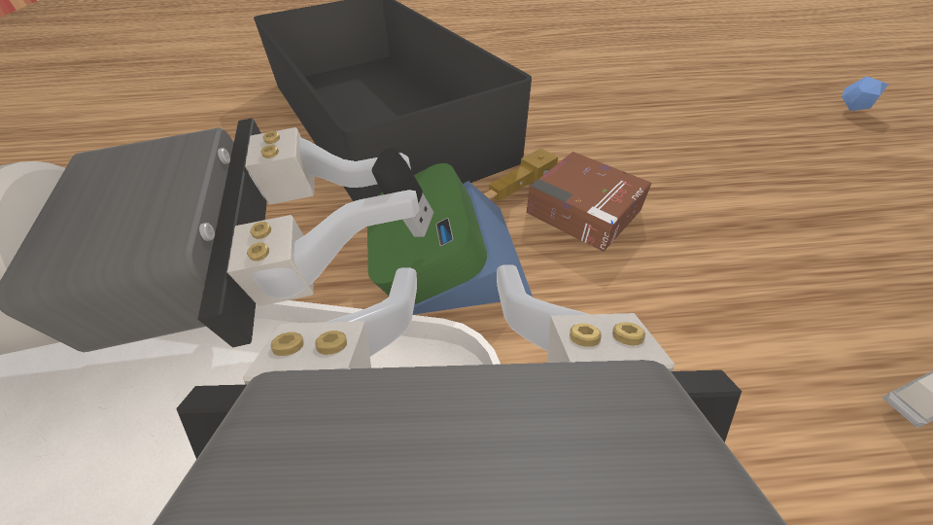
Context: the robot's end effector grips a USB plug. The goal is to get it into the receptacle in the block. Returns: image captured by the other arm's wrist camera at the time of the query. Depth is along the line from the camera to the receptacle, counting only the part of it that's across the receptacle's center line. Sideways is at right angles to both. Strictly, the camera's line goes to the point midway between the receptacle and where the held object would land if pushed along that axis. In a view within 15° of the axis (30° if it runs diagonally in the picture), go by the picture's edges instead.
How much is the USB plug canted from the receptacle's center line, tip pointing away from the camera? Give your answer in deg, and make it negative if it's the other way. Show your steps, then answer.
Tip at [424, 224]
30 mm back along its center line: [386, 164]
If it were straight, that would be at [378, 166]
The difference has a component of 2.7 px nearer to the camera
At about 1.5 px/mm, that's 2.7 / 1.5 = 1.8 mm
Its back end leans asin(1.8 / 30) = 3° that way, so its tip points further from the camera
Answer: 3
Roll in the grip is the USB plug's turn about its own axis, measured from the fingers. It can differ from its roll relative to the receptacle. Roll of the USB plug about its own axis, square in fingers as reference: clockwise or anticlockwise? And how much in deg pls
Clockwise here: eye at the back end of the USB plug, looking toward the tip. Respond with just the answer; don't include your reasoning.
28 degrees clockwise
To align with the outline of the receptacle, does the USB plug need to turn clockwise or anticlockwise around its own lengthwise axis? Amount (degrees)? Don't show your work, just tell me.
27 degrees anticlockwise
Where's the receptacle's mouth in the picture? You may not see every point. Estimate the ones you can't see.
[444, 231]
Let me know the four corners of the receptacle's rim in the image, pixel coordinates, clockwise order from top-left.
[436, 223], [447, 218], [452, 239], [440, 245]
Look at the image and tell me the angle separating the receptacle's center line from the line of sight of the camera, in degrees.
50
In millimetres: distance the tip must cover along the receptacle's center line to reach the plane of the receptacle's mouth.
7.5 mm
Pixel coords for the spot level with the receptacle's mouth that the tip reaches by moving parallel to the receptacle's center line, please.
[433, 236]
